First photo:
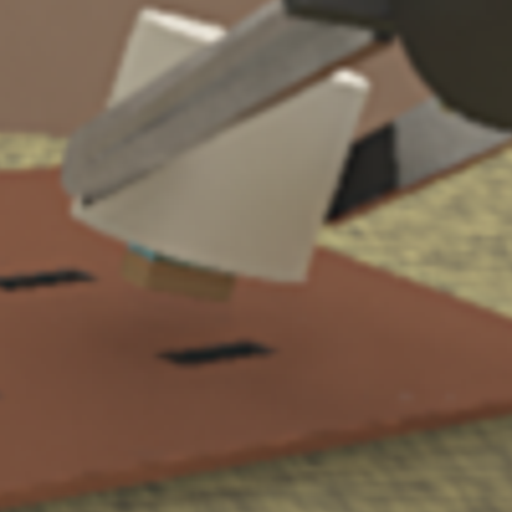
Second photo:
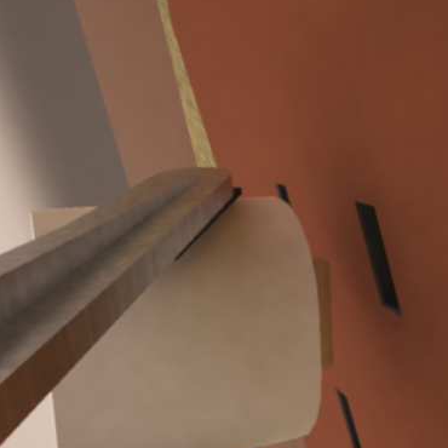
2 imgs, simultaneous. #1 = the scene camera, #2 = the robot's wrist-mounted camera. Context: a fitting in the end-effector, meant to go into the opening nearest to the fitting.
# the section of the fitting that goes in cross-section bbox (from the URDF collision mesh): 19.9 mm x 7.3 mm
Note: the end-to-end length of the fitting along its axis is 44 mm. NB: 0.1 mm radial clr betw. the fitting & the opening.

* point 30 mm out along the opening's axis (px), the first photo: [235, 186]
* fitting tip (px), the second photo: [323, 309]
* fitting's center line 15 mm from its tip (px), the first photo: [201, 208]
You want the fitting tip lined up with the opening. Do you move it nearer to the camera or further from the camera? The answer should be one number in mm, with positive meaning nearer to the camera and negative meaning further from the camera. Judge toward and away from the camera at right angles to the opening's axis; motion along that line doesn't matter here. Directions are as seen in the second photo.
7.0
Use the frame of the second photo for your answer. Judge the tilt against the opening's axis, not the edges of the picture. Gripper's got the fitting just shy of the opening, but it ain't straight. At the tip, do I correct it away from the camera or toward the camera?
Toward
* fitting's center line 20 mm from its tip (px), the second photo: [212, 326]
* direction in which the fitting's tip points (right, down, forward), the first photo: [-0.32, 0.95, -0.03]
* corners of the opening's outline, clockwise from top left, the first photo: [157, 354], [248, 340], [276, 352], [184, 366]
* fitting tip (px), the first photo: [173, 289]
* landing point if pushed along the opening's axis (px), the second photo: [375, 288]
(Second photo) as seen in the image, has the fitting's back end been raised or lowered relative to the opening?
it's been raised.
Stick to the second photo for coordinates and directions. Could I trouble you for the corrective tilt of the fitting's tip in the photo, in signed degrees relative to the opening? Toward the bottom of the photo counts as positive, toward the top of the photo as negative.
-12°
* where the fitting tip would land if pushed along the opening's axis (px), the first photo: [167, 350]
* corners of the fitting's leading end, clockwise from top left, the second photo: [314, 255], [329, 261], [333, 363], [318, 353]
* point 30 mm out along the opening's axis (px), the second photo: [215, 320]
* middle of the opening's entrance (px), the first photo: [217, 353]
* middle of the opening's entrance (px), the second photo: [378, 258]
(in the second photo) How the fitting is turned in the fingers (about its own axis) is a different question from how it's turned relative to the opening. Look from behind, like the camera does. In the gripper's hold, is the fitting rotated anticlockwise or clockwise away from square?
It's rotated anticlockwise by 10 degrees.
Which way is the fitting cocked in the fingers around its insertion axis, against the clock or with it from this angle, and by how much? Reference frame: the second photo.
Against the clock, 10°
